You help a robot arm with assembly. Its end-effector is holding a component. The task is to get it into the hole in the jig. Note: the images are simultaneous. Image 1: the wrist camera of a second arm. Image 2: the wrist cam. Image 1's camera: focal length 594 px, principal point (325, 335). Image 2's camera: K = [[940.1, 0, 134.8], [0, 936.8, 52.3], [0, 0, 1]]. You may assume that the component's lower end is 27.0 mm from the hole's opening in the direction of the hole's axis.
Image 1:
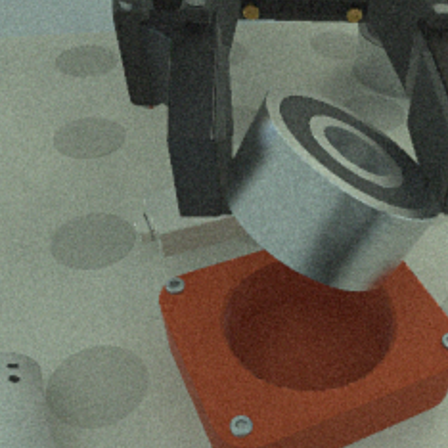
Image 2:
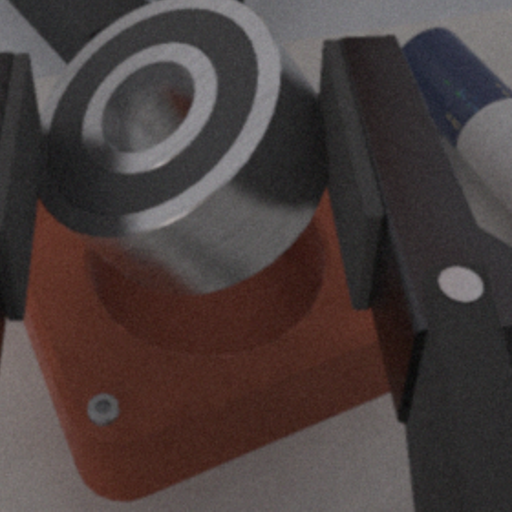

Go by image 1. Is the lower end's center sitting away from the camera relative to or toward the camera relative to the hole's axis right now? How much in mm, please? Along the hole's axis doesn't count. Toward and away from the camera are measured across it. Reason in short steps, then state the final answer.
Image 1: lower end at (310, 222), hole at (309, 316)
Image 2: lower end at (208, 170), hole at (206, 249)
Let g be the gap along the axis, d the offset away from image 1's camera, and s the offset to the right in image 1
s ≈ -1.2 mm
In image 1 it looks 21.3 mm out along the axis: 0.63 g + 0.78 d = 21.3
In image 2 it looks 12.8 mm out along the axis: 0.63 g - 0.77 d + 0.06 s = 12.8
Solving: g = 27.1 mm, d = 5.4 mm
Final answer: Away, 5.4 mm
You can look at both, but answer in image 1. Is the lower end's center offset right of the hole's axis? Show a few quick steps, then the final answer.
Lower end at (310, 222), hole at (309, 316)
Gap along the axis ≈ 27.0 mm
Pushed straight in, it lands at (306, 299)
Its miss has a component of 4.4 px left
Scale that way ≈ 3.83 px/mm
Offset = 4.4 / 3.83 = 1.1 mm
Final answer: No
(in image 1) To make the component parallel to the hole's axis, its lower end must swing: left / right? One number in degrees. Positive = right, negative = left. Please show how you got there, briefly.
Lower end at (310, 222)
10 mm back along its center line: (333, 187)
If it were straight, that would be at (313, 187)
The difference has a component of 20.6 px right
At about 4.62 px/mm, that's 20.6 / 4.62 = 4.5 mm
Its back end leans asin(4.5 / 10) = 27° that way, so its lower end points left
Final answer: 27
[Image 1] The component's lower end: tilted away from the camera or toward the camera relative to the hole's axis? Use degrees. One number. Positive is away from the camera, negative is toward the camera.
-12
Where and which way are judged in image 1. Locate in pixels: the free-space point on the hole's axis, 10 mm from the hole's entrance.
(311, 290)
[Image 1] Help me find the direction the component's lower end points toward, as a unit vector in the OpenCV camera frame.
[-0.51, 0.65, 0.56]
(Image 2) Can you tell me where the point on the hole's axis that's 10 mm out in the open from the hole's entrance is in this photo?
(205, 214)
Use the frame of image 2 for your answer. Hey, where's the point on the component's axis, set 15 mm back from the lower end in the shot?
(163, 122)
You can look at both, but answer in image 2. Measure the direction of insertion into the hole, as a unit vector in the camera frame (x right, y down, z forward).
[0.06, 0.78, 0.63]
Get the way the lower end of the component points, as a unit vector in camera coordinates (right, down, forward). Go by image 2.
[0.52, 0.57, 0.63]
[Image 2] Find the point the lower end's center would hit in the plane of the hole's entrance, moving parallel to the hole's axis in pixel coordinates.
(210, 274)
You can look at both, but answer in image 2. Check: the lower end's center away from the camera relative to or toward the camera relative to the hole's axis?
Toward
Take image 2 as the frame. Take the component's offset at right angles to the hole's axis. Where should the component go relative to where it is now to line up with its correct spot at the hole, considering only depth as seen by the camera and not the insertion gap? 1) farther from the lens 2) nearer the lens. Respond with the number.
1
